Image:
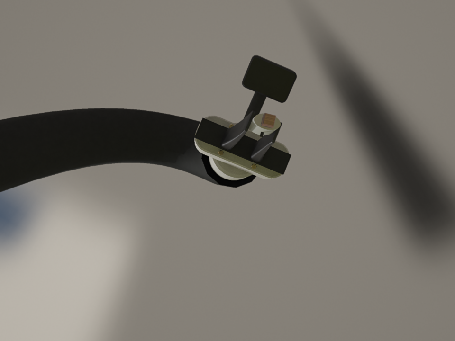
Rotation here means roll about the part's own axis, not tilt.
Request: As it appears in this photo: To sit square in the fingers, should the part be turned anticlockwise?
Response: no

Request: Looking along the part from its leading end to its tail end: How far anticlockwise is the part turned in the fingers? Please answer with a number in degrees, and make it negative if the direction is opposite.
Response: 9

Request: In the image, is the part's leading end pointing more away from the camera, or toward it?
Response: toward

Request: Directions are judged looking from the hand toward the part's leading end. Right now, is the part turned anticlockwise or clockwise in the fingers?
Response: clockwise

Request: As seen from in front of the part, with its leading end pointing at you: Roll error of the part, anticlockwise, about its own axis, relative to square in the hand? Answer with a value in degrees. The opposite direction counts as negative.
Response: 9
